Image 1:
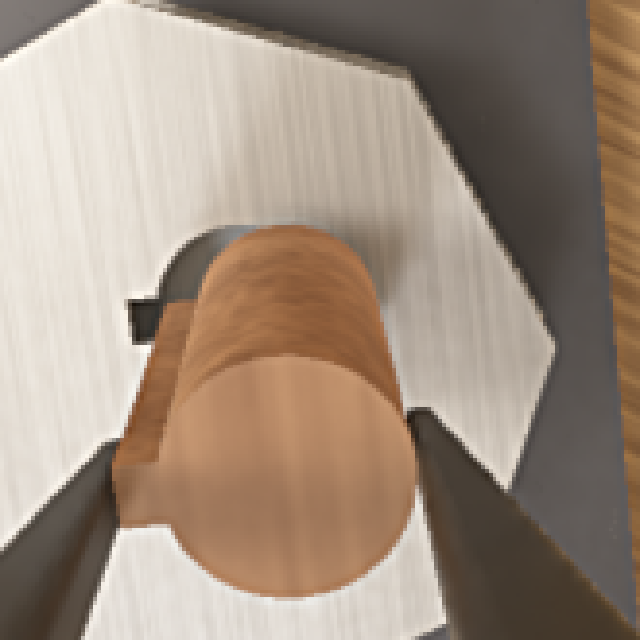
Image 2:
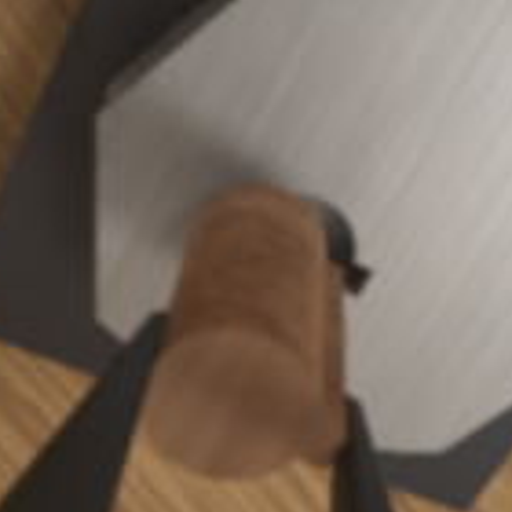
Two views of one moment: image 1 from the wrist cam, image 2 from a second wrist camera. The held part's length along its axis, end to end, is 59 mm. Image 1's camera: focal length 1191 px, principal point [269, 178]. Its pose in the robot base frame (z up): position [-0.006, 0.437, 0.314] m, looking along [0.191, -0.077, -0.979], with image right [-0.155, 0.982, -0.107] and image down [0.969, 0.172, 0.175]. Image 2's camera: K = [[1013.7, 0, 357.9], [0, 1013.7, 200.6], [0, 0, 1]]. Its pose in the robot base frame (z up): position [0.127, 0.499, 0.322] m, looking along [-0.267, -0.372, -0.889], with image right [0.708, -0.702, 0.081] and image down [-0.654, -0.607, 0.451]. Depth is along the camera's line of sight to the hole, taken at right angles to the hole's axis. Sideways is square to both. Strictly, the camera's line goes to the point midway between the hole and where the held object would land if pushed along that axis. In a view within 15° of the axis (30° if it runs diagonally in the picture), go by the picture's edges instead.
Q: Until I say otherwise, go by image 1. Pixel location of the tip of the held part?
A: [287, 311]

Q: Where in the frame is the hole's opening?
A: [243, 311]

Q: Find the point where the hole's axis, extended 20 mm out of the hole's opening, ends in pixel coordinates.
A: [225, 351]

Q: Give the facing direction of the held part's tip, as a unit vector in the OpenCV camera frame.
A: [0.02, -0.20, 0.98]

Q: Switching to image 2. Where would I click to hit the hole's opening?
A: [289, 251]

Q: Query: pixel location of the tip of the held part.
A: [258, 245]

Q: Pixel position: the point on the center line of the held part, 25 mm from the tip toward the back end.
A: [248, 302]

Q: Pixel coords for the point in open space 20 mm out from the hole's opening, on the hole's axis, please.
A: [292, 301]

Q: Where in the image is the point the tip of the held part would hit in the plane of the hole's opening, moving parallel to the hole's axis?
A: [258, 238]

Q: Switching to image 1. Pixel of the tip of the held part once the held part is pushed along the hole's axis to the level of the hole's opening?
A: [289, 306]

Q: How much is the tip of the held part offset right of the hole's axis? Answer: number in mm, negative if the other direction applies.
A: 6.5

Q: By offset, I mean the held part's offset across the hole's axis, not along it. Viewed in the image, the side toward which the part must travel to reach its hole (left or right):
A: Left

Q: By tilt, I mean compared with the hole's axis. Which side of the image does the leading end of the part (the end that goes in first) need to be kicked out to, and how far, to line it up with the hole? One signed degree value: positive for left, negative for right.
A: -5°

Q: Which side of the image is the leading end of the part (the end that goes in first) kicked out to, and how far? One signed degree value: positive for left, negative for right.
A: 5°

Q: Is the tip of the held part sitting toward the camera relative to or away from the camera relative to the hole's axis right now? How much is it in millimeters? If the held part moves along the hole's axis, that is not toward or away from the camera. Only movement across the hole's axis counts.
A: 3.7 mm toward

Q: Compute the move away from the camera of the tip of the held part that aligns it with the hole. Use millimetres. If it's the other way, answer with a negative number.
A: 3.7

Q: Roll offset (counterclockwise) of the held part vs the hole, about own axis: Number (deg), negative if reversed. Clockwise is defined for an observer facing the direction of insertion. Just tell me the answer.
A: 0
